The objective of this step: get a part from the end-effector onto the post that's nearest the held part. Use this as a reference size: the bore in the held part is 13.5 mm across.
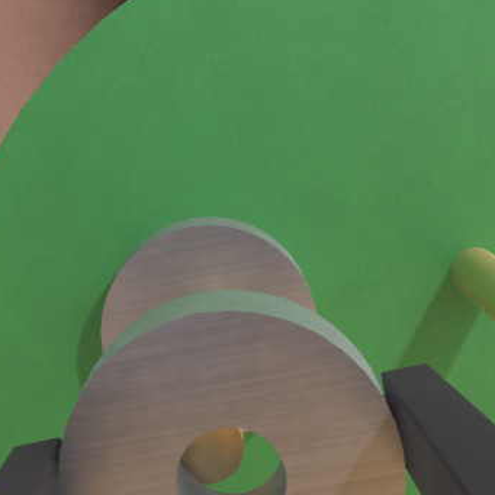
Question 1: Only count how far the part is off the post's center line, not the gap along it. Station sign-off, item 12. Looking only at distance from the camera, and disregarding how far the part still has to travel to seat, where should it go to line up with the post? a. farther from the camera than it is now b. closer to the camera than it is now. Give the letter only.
a

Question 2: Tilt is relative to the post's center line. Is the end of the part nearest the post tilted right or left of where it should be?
right

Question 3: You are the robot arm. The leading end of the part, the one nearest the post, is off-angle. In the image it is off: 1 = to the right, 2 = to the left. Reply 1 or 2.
1

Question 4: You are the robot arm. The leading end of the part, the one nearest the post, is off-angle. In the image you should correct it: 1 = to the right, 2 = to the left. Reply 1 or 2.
2

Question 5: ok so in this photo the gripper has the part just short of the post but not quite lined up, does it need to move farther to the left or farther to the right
farther to the left
